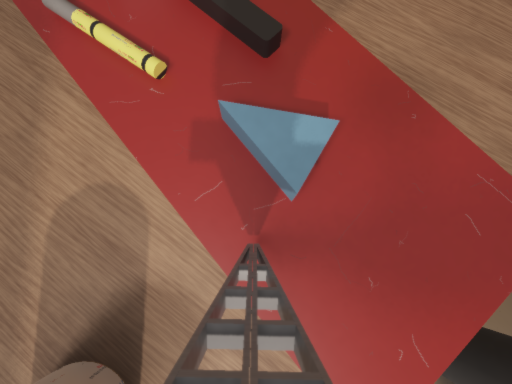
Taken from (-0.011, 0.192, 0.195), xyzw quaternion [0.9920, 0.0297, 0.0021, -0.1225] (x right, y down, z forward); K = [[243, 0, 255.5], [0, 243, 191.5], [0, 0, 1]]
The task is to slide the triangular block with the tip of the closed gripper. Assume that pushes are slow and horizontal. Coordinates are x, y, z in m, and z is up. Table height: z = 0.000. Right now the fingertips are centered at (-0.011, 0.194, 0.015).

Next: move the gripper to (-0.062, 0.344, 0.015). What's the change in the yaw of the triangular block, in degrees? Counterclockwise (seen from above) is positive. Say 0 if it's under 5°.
0

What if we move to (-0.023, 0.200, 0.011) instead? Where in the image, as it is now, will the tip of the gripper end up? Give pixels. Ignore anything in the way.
(237, 239)

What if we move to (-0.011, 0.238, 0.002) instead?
(256, 195)
